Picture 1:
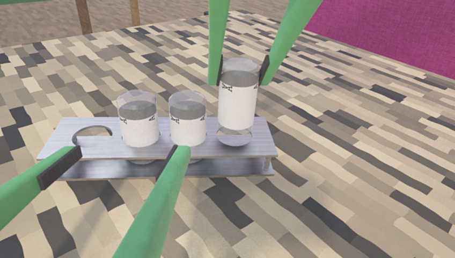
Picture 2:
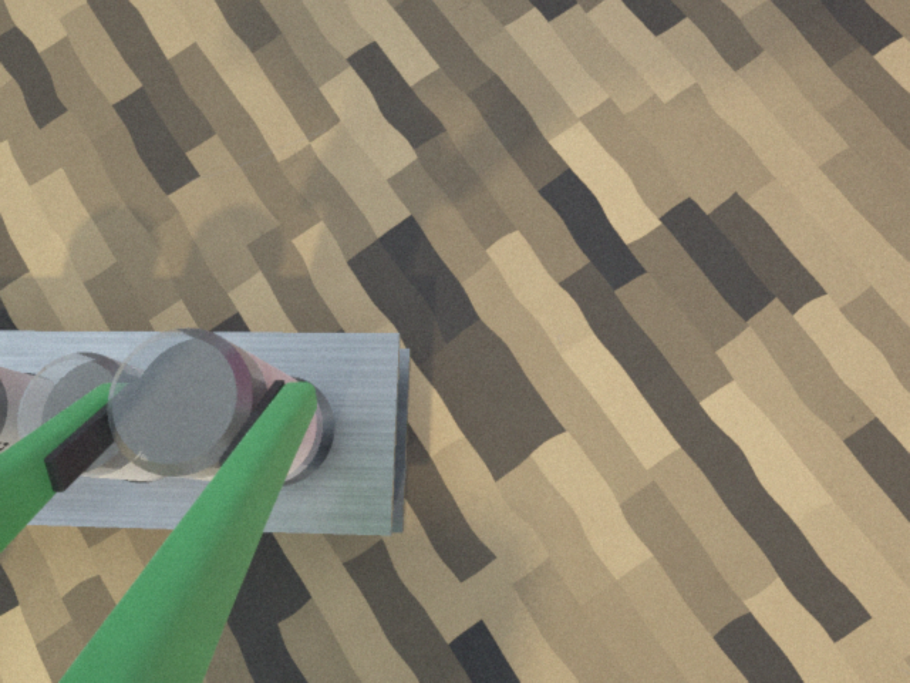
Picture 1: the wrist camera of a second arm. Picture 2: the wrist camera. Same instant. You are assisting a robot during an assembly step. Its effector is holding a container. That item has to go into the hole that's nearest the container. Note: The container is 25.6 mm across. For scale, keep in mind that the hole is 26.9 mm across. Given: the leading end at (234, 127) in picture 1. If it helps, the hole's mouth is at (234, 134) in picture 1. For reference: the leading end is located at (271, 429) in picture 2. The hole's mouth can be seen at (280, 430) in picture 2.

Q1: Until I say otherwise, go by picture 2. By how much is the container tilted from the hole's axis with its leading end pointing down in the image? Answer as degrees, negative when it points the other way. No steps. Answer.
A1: 0
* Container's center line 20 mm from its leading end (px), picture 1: (236, 104)
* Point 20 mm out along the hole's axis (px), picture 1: (236, 111)
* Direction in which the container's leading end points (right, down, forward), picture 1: [-0.05, 0.82, 0.58]
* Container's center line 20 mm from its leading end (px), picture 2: (239, 419)
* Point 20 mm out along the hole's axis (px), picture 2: (251, 420)
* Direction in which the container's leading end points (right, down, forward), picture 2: [0.08, 0.22, 0.97]
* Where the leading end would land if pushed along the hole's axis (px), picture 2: (280, 432)
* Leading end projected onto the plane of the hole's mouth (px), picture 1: (234, 135)
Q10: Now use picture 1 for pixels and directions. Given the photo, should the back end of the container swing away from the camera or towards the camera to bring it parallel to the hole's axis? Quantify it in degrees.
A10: 0°
